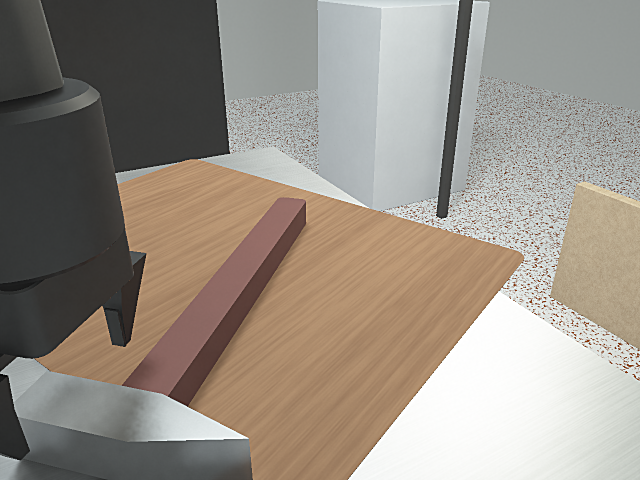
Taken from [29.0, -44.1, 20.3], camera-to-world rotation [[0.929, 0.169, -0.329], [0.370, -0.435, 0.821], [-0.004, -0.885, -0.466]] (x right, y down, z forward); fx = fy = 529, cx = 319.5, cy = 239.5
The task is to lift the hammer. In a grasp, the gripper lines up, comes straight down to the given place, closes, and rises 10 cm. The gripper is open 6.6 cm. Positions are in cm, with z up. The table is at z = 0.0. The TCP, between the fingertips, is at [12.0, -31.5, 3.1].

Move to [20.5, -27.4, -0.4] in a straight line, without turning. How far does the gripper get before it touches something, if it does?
About 2.8 cm
